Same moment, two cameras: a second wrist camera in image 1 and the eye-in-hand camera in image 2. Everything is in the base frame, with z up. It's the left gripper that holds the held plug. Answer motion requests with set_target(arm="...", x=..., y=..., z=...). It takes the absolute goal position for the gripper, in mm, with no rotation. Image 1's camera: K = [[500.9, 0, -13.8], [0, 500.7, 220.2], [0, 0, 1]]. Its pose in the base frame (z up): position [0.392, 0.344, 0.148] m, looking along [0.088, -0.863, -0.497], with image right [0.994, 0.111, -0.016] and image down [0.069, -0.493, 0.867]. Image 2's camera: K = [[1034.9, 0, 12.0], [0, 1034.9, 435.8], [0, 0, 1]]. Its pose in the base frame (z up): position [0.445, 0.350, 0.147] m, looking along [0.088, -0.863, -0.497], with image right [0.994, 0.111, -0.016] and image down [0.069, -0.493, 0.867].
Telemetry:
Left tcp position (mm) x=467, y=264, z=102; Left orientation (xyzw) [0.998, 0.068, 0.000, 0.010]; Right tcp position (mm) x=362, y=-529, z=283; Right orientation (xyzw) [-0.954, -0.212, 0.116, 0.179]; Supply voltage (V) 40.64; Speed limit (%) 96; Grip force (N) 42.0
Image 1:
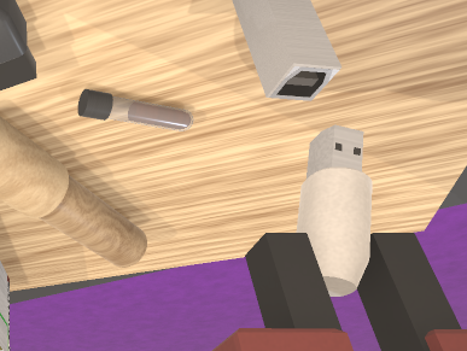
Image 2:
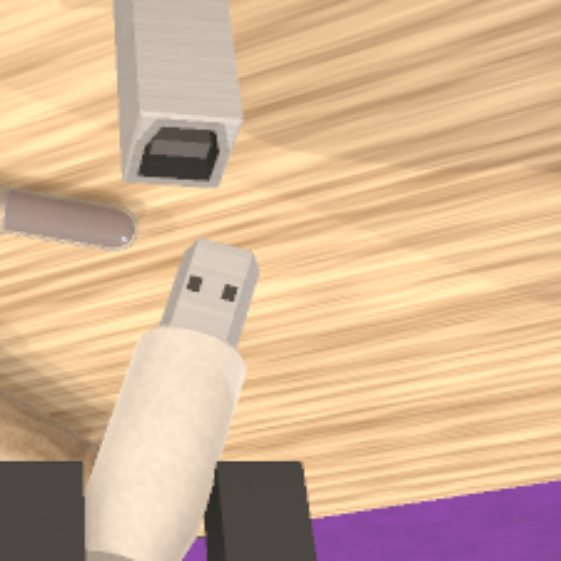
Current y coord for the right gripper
-529 mm
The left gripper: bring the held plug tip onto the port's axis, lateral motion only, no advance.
set_target(arm="left", x=464, y=264, z=102)
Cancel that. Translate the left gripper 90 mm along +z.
set_target(arm="left", x=467, y=264, z=192)
